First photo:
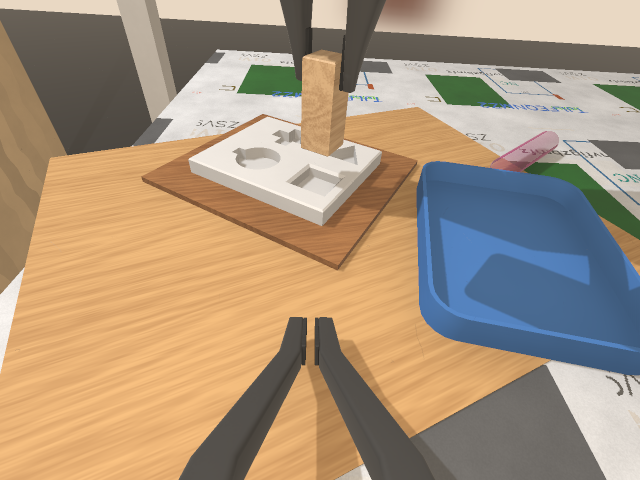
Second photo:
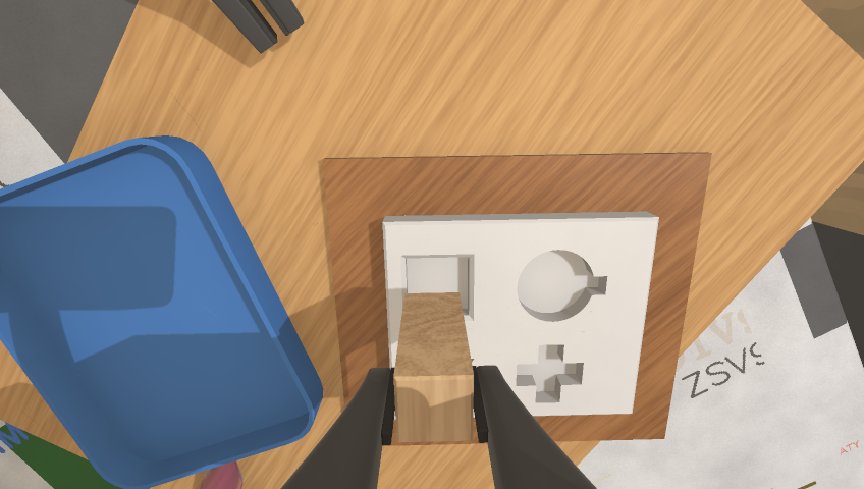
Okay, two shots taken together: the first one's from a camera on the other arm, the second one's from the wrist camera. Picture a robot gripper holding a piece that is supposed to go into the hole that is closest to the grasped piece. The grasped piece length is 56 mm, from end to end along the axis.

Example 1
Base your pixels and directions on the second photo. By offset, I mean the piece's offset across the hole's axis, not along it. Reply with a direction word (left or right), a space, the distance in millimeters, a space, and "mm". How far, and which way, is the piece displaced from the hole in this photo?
left 2.6 mm

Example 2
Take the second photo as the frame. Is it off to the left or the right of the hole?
left

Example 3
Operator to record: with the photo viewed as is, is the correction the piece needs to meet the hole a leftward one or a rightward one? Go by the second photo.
Rightward

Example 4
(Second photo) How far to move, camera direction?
1.0 mm toward the camera.

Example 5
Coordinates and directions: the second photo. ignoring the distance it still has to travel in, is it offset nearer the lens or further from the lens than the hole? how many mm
further from the lens, 1.0 mm

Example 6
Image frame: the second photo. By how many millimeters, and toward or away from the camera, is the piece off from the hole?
1.0 mm away from the camera.
